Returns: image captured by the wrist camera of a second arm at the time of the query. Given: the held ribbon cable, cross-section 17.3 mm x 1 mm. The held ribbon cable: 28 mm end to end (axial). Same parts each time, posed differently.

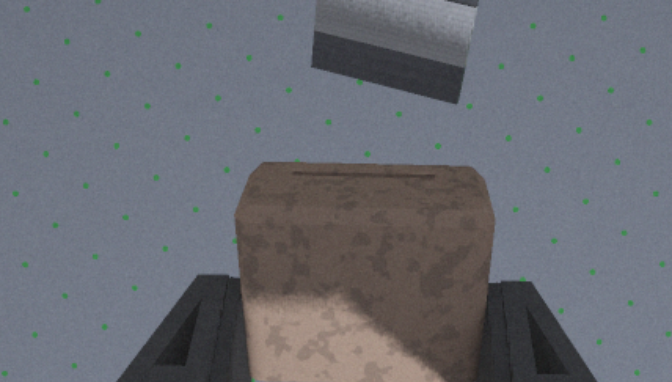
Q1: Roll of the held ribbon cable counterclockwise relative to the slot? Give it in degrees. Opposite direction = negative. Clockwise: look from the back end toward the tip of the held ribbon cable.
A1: -18

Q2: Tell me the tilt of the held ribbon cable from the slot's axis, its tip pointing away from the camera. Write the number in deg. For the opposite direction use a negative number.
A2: 4

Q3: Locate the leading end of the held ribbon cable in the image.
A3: x=383, y=84

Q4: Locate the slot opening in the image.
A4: x=363, y=173

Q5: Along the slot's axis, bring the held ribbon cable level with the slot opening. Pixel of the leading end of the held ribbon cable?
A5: x=381, y=188

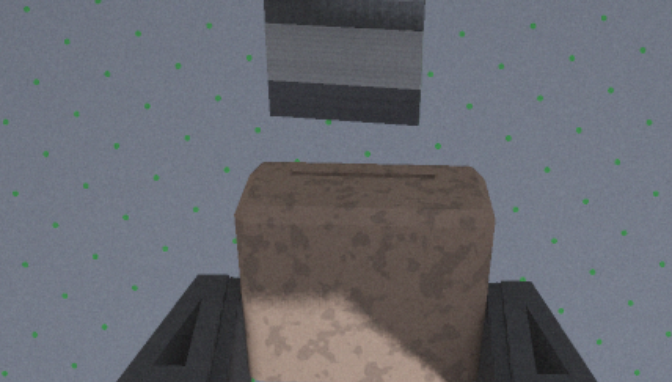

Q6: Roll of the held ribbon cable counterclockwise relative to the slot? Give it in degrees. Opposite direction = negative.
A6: -8

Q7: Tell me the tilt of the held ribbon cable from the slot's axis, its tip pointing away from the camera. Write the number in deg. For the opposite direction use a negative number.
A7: 0

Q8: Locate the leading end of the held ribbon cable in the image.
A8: x=344, y=119

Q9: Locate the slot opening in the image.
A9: x=363, y=173

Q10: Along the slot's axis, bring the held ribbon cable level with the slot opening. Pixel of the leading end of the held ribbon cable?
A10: x=344, y=187

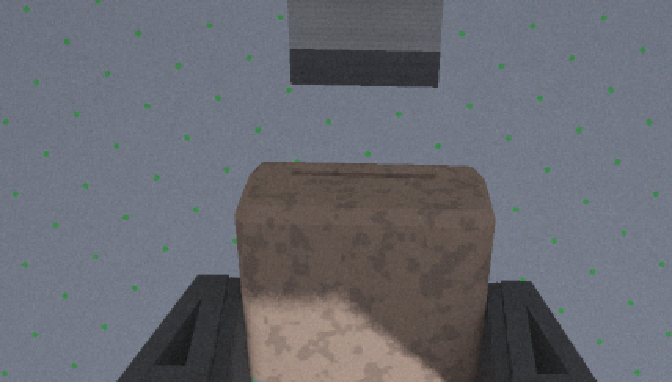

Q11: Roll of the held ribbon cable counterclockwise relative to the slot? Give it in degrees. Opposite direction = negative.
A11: 0

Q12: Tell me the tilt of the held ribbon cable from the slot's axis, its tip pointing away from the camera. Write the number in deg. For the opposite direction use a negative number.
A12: 0

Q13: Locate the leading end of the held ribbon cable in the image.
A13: x=364, y=84

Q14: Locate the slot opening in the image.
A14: x=363, y=173

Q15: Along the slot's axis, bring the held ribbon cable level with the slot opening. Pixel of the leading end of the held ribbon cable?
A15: x=363, y=173

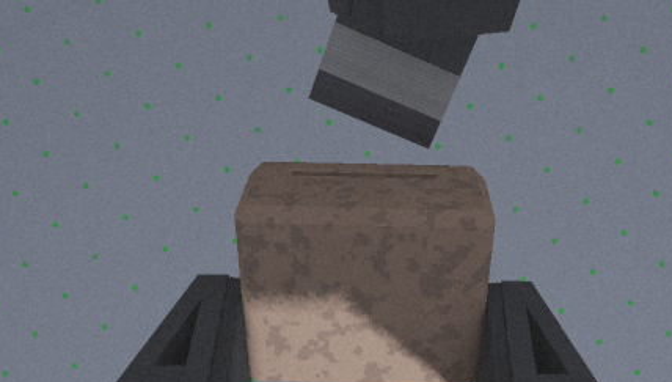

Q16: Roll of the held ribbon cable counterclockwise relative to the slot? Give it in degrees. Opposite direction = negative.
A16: -2

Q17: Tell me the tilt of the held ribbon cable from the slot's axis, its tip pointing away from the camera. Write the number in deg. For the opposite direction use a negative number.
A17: -3

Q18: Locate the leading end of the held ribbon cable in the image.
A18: x=369, y=123

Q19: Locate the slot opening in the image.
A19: x=363, y=173

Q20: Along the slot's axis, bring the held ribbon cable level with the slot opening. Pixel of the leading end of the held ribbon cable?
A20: x=369, y=147
